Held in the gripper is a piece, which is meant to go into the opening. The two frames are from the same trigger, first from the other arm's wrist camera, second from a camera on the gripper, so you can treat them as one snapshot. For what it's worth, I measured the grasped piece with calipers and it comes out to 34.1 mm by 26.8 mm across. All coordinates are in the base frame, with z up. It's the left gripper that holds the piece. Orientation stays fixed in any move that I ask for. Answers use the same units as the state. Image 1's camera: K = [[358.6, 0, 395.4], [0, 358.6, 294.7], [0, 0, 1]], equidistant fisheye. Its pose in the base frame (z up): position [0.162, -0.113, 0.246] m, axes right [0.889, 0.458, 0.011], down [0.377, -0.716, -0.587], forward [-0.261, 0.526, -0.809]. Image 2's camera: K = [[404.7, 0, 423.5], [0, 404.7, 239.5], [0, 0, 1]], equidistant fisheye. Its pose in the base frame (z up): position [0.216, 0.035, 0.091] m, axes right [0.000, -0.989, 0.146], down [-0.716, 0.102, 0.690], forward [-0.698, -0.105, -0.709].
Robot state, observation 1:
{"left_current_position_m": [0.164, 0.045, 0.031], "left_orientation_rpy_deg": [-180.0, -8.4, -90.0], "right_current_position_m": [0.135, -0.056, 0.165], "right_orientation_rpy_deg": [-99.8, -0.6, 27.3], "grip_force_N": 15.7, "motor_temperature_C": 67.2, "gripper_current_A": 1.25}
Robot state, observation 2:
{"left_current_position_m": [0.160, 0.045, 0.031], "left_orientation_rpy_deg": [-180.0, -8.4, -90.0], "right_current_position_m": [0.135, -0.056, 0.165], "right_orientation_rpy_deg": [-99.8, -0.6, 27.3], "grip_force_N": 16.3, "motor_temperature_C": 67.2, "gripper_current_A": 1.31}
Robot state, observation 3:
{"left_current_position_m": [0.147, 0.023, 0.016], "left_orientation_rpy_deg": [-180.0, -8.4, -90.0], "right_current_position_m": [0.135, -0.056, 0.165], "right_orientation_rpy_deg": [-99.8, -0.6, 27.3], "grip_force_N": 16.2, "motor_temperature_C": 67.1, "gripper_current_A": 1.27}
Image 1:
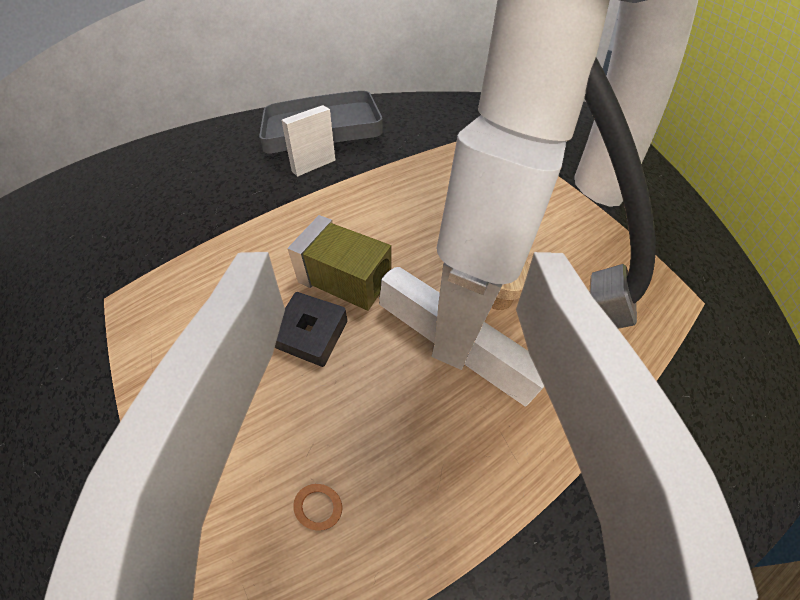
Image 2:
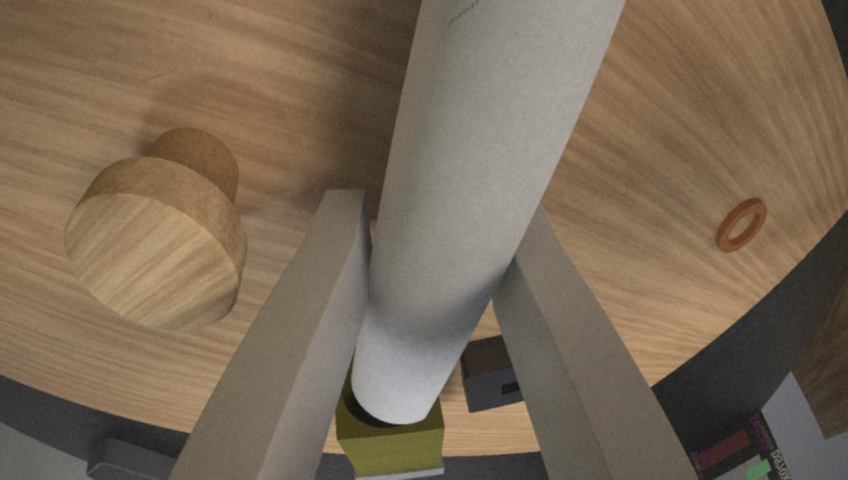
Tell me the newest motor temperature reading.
67.1 C

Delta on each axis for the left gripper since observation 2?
[-0.013, -0.022, -0.015]

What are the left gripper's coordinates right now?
[0.147, 0.023, 0.016]

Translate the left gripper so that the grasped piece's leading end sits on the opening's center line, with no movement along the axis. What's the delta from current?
[0.000, 0.005, -0.003]
